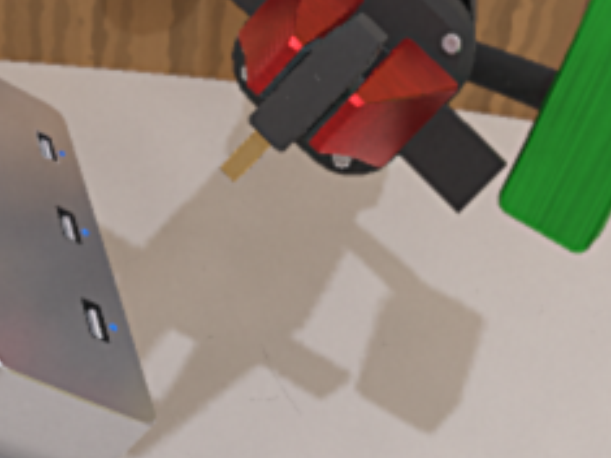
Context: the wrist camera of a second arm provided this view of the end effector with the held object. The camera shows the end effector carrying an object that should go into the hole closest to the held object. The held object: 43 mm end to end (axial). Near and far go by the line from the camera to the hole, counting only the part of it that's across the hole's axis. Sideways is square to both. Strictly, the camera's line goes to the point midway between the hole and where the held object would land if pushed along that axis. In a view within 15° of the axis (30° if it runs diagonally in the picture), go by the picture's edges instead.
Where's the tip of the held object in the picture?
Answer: [233, 168]

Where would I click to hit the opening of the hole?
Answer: [95, 320]

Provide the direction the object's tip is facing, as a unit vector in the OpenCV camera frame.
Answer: [-0.60, 0.59, 0.55]

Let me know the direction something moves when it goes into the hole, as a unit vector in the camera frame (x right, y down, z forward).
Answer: [-0.60, 0.63, 0.50]

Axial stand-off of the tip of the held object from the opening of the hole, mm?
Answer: 48.5 mm

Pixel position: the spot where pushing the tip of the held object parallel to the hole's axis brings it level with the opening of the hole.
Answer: [96, 318]

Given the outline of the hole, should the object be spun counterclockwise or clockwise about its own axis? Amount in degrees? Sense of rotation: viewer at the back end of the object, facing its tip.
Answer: 37° counterclockwise

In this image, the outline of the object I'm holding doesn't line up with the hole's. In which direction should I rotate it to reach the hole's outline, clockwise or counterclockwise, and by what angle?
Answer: Counterclockwise, 37°.

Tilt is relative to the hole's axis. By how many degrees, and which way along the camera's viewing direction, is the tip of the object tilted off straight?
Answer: 3° away from the camera

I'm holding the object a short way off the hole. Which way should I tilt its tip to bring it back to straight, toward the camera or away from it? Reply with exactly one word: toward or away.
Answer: toward

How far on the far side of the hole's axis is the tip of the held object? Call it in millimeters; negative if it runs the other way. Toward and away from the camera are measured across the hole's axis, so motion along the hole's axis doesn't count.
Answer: 1.0

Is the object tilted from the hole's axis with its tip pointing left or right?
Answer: left
